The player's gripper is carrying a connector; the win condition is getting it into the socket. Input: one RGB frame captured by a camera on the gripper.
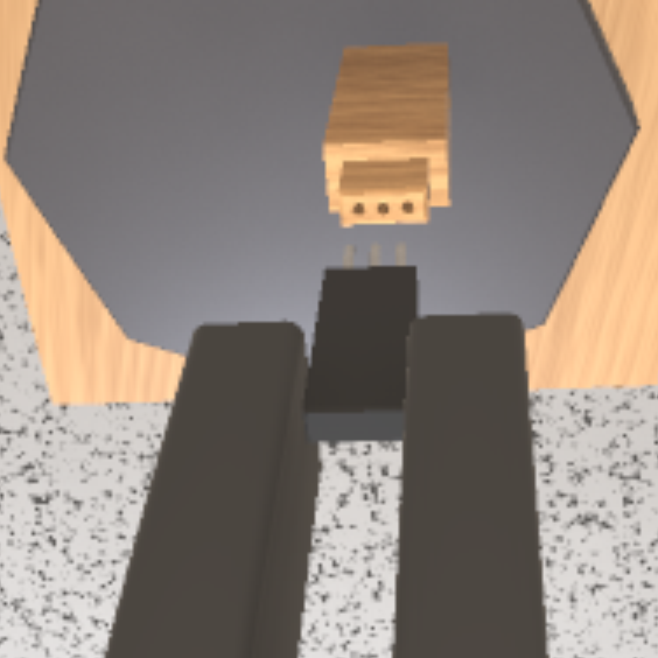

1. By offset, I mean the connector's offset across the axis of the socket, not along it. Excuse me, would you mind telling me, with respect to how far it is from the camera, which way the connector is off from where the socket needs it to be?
Too far from the camera
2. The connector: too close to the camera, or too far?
Too far
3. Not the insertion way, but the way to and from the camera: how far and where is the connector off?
0.7 mm too far from the camera
